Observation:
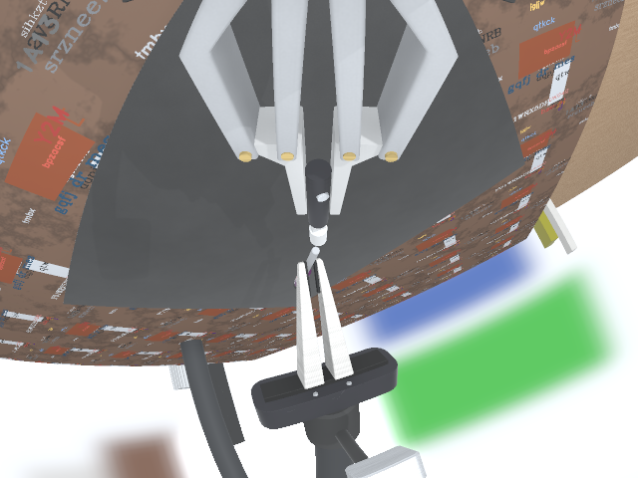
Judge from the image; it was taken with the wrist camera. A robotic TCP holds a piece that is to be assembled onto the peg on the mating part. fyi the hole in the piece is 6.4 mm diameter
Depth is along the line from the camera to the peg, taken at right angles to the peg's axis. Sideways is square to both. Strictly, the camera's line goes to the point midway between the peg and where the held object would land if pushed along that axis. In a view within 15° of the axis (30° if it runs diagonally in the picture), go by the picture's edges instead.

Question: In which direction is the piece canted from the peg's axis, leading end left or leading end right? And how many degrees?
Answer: right, 9 deg
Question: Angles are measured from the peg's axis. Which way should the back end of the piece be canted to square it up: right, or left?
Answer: It should be canted right.
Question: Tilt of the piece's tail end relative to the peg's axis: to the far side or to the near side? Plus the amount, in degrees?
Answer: near side, 5 deg
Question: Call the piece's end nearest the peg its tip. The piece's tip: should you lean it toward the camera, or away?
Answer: toward
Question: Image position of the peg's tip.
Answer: (315, 250)
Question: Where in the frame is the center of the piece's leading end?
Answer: (318, 238)
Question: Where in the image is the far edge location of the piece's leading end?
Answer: (321, 231)
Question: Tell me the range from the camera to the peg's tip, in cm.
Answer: 23.3 cm
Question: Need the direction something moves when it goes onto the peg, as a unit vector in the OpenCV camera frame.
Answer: [-0.18, 0.37, 0.91]
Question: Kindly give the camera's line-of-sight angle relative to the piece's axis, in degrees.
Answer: 21 deg
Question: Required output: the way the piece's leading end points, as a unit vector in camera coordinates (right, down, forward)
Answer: [0.00, 0.36, 0.93]
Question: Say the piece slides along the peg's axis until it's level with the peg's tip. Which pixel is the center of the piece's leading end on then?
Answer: (312, 250)
